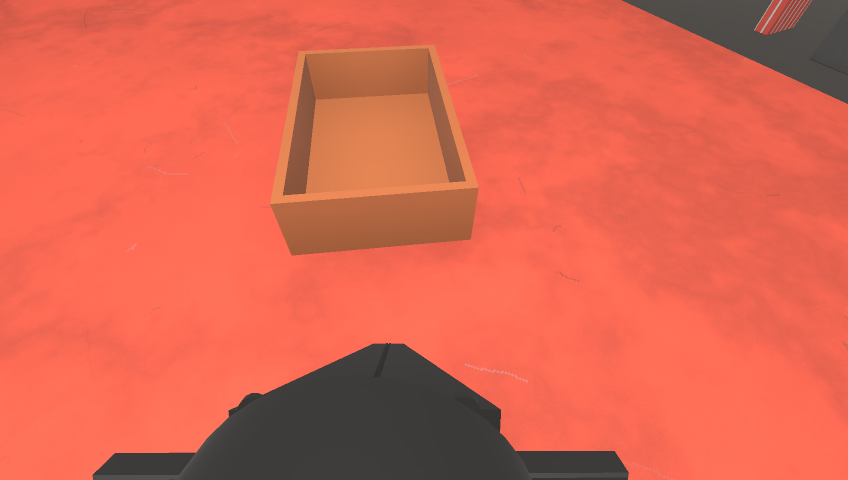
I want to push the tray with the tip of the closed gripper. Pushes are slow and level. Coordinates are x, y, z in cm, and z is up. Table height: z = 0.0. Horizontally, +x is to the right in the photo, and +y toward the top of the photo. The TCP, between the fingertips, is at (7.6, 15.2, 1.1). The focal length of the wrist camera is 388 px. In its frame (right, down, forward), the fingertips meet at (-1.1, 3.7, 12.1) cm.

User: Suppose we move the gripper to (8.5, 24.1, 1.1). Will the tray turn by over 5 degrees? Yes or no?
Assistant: Yes
